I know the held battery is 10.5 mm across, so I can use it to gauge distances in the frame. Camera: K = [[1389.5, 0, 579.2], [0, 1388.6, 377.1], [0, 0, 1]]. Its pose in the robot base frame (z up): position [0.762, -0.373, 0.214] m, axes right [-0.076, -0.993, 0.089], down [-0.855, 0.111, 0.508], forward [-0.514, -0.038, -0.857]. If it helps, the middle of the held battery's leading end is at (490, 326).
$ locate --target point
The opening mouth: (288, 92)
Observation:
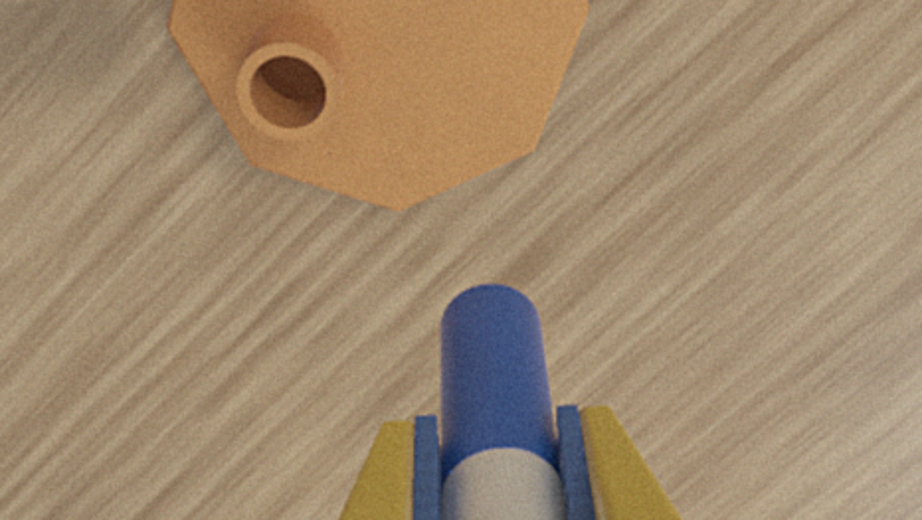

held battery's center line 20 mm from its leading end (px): (497, 430)
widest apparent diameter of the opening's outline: 79 px
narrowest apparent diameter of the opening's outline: 71 px
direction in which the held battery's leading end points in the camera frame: [-0.09, -0.51, 0.86]
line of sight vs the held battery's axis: 28°
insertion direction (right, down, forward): [-0.09, -0.51, 0.86]
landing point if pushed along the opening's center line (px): (472, 81)
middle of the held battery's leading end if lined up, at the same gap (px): (219, 346)
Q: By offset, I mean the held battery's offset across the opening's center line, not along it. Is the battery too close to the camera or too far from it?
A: Too close
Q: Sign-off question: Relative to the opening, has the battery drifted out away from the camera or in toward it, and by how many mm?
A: In toward the camera, 6 mm
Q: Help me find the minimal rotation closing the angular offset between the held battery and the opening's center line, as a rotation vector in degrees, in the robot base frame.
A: [0, 0, 0]
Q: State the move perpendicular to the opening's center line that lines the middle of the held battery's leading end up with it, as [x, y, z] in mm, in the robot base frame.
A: [1.2, 27.9, 0.0]
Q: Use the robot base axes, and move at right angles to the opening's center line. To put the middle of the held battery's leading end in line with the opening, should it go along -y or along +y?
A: +y
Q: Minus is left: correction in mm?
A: -27 mm
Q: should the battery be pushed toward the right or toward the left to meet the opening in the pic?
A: toward the left
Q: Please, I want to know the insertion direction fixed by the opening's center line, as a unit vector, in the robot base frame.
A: [0.00, 0.00, -1.00]
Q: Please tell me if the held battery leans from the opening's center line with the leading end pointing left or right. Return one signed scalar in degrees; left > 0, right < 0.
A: 0
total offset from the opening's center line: 2.8 cm
